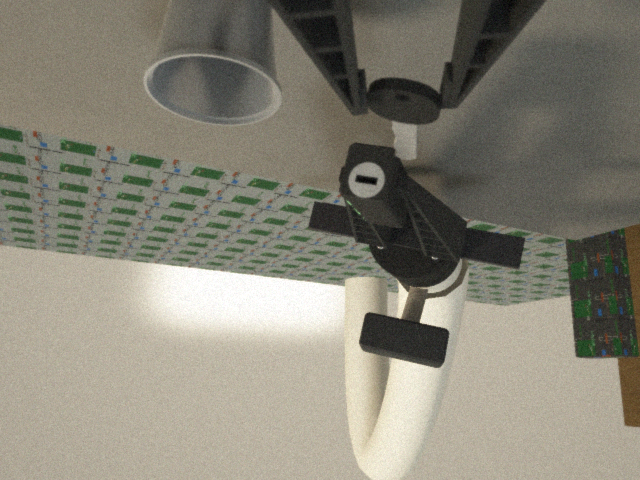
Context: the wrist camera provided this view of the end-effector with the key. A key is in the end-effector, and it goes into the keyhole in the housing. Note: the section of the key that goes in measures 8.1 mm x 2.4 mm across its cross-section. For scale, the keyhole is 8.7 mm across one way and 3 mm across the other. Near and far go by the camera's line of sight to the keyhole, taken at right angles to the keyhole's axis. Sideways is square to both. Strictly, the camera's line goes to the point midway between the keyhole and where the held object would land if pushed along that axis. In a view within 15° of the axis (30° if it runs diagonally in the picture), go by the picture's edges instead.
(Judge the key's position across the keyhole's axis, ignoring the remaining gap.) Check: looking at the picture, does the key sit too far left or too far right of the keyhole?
Too far right

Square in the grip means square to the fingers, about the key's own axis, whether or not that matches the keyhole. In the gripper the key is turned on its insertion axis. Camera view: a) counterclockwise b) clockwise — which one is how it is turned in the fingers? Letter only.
b

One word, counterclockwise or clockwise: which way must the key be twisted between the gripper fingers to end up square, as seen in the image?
counterclockwise

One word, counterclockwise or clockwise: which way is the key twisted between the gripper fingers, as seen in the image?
clockwise

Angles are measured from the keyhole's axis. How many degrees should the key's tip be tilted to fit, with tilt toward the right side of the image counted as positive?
7°
